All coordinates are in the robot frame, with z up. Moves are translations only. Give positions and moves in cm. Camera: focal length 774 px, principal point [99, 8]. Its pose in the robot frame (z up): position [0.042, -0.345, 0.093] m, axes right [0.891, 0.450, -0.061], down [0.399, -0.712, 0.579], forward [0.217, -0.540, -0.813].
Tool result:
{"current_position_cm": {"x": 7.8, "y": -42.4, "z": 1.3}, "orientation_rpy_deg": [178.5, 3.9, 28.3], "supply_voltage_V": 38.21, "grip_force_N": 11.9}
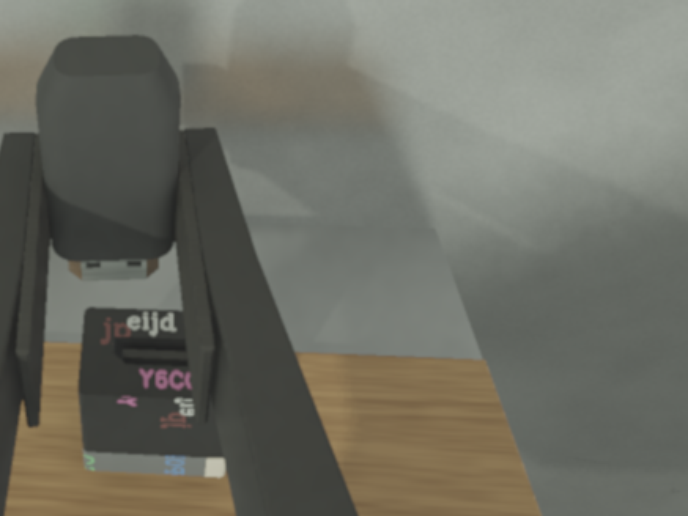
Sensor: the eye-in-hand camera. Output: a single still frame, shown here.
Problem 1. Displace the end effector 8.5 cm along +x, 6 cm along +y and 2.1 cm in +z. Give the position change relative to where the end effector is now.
{"x": 8.5, "y": 6.0, "z": 2.1}
